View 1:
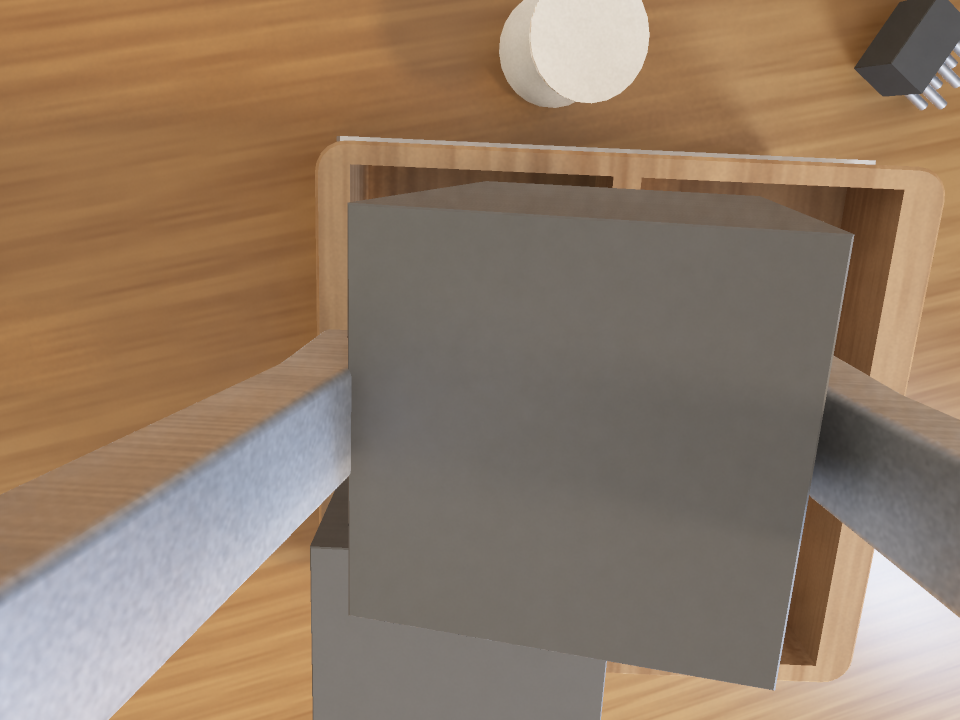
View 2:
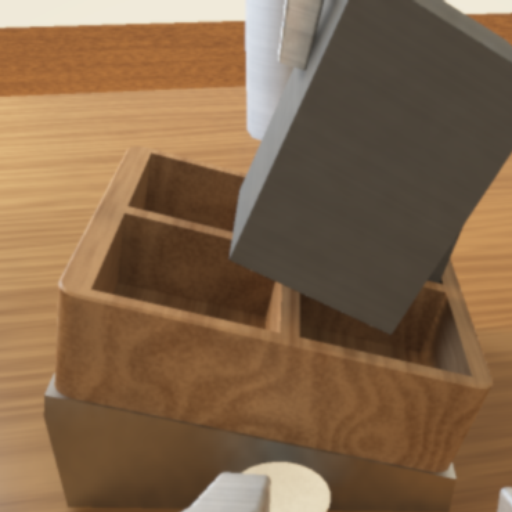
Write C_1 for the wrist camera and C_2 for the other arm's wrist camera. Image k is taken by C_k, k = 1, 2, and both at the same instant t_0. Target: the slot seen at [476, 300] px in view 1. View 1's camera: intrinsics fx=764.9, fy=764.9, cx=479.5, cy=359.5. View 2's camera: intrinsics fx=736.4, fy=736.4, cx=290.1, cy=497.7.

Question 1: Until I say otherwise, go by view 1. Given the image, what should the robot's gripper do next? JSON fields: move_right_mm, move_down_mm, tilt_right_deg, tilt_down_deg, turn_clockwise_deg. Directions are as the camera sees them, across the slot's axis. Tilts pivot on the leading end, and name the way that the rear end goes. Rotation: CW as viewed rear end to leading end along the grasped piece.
{"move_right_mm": -28.5, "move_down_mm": -1.9, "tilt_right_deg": 12, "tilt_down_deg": 0, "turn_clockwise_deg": 0}
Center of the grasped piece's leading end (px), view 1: (606, 319)
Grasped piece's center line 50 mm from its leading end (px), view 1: (586, 385)
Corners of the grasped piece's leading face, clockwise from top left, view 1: (486, 181), (759, 195), (723, 455), (475, 425)
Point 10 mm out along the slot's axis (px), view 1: (475, 308)
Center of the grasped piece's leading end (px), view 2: (311, 259)
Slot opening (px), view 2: (380, 312)
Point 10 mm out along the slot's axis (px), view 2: (389, 286)
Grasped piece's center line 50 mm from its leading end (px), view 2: (389, 113)
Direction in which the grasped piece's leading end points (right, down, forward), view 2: [-0.44, 0.66, 0.61]
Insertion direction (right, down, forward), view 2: [-0.25, 0.71, 0.66]
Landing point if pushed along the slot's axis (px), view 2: (301, 292)
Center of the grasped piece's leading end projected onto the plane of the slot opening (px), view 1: (598, 308)

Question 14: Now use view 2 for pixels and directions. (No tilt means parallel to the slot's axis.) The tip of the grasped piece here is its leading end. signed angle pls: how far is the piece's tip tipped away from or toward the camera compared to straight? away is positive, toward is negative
-3°
